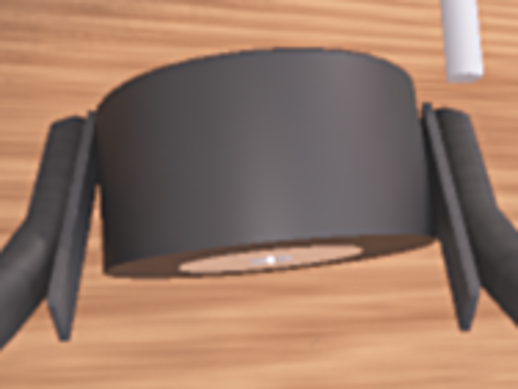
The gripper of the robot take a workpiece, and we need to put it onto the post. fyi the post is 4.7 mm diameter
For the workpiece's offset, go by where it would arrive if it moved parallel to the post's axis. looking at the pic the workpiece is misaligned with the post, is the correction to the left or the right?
to the right
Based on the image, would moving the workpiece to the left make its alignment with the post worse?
Yes
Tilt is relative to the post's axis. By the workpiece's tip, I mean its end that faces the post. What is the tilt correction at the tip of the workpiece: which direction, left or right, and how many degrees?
Right, 4°
